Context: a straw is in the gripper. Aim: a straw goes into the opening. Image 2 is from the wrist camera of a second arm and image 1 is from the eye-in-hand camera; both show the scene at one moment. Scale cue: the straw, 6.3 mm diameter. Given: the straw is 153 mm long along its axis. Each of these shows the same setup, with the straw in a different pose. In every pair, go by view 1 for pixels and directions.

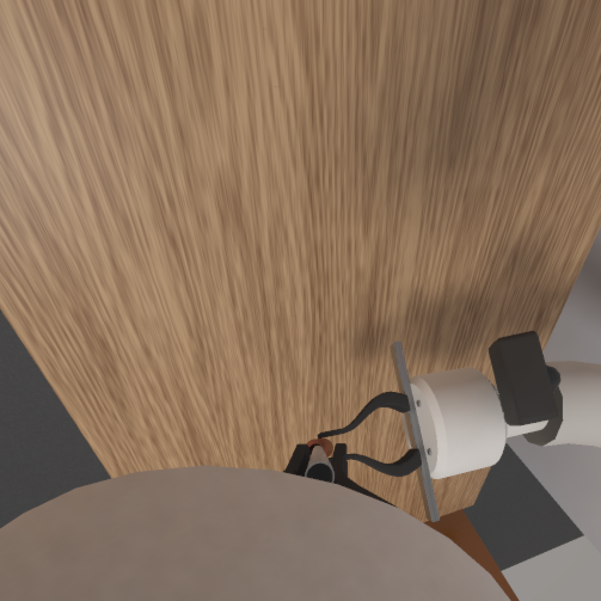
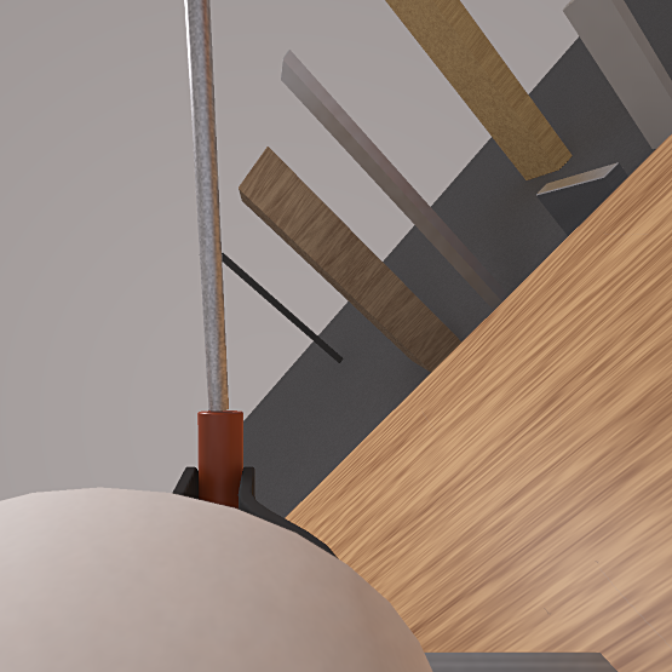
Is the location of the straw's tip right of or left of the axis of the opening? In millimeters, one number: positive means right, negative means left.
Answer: 1.7
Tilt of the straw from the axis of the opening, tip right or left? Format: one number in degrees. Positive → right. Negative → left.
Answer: -9

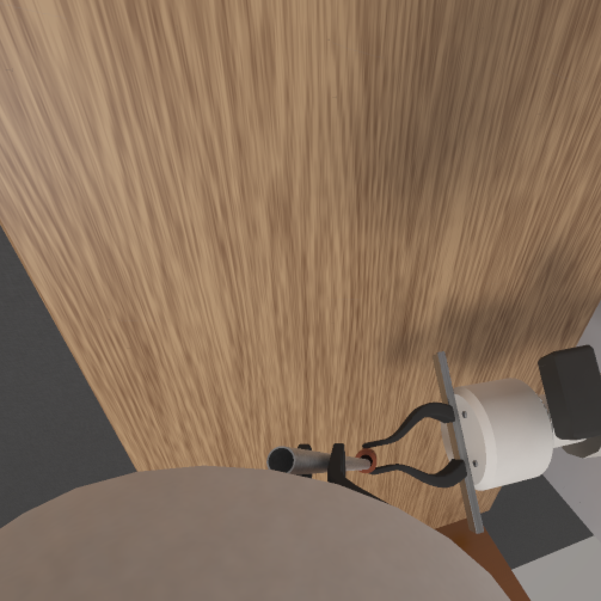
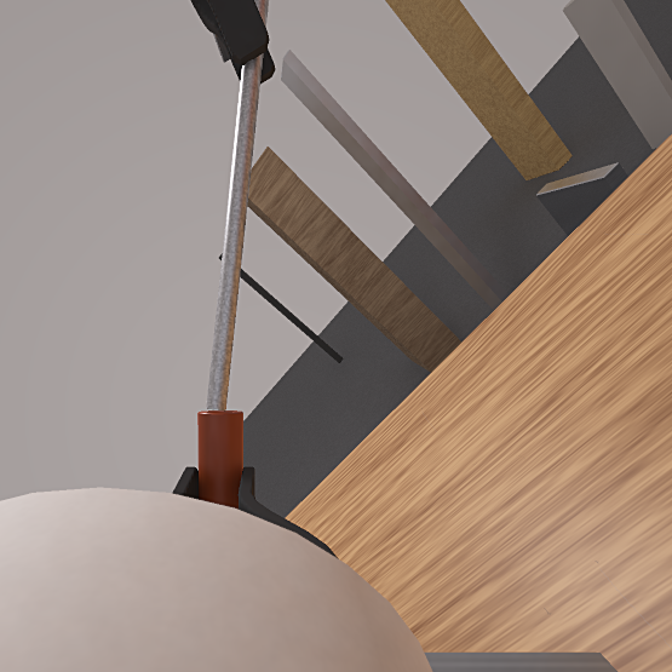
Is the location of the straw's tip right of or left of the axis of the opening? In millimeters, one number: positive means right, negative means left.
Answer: 0.0
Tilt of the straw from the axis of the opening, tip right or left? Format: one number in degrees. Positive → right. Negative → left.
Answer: 5
